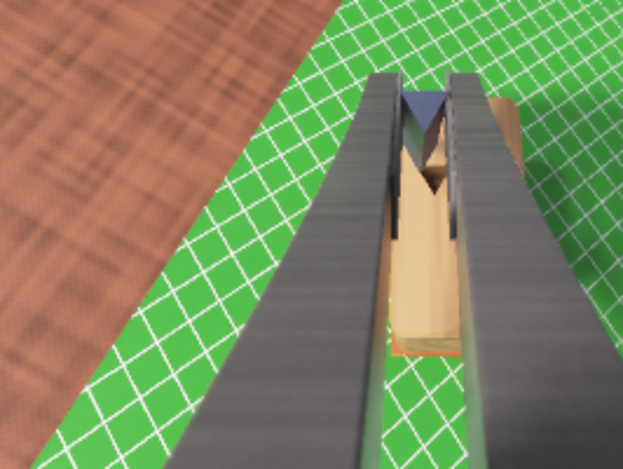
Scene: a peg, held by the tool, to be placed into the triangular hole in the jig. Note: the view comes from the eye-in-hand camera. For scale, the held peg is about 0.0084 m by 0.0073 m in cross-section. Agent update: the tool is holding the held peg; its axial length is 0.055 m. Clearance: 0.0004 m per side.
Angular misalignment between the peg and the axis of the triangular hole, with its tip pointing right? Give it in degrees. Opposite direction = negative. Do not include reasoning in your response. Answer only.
-1.1
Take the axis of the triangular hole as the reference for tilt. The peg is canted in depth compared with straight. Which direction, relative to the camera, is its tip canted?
Away from the camera
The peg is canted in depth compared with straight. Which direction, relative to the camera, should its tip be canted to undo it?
Toward the camera
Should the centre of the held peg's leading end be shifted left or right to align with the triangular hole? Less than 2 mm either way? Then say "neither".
right
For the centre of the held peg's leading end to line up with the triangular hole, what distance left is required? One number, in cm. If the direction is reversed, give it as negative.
-0.37
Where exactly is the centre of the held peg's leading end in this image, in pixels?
(420,154)
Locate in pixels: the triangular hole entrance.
(434,175)
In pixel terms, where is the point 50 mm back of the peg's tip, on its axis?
(423,111)
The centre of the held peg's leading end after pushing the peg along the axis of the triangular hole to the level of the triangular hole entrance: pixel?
(420,175)
